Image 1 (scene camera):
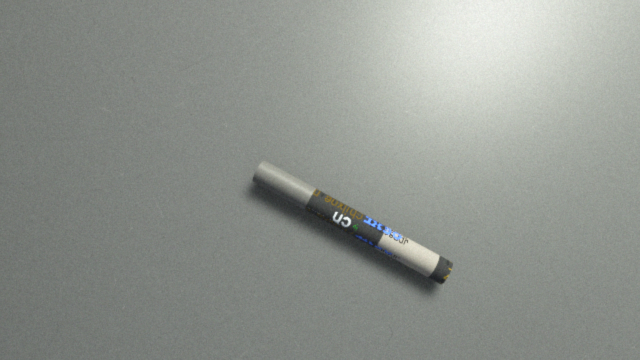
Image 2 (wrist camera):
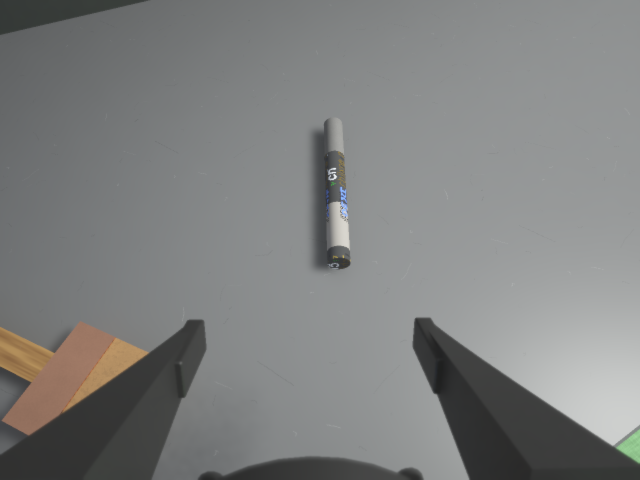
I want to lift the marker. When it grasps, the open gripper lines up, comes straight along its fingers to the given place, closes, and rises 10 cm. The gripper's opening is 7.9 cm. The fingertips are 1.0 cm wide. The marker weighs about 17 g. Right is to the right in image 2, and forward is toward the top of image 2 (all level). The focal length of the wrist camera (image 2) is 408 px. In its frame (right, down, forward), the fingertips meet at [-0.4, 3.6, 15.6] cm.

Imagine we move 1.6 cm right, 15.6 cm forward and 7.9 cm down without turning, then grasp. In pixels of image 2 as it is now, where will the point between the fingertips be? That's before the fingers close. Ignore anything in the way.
[334, 172]

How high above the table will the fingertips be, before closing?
2.2 cm

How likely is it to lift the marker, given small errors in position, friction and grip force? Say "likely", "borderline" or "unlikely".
unlikely

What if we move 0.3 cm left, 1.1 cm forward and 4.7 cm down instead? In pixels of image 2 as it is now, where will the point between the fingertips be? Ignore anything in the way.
[305, 346]

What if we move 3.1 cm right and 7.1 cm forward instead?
[376, 191]

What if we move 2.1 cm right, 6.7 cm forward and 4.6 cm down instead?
[348, 249]

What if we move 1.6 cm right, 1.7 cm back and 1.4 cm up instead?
[359, 369]
